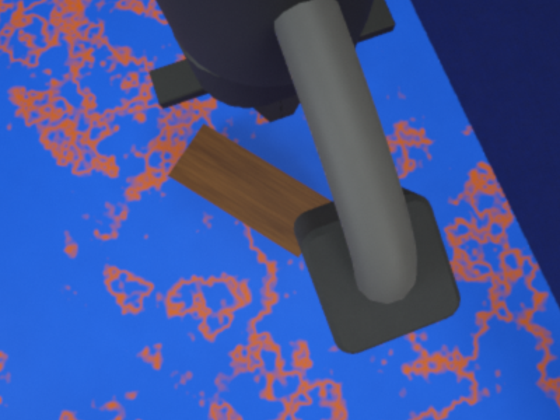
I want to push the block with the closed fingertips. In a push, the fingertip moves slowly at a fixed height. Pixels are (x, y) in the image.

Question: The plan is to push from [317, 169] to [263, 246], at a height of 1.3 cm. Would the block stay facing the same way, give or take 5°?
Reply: No.
